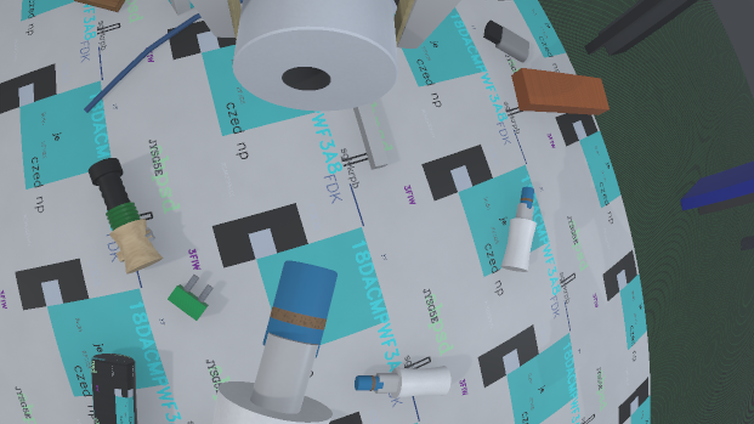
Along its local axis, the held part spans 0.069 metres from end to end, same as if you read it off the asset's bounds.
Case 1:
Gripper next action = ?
Tilt the held part's tail end 9.8° right and 2.8° away from the camera, pivoting on its leading end. Shift the held part 3.5 mm left. Then guide it straight in.
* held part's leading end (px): (311, 266)
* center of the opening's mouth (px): (306, 79)
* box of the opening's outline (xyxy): [281, 66, 331, 90]
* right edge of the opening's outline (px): (331, 80)
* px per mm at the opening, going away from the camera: 2.0
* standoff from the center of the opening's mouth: 43.2 mm
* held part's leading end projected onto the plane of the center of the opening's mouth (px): (321, 80)
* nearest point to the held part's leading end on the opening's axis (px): (294, 265)
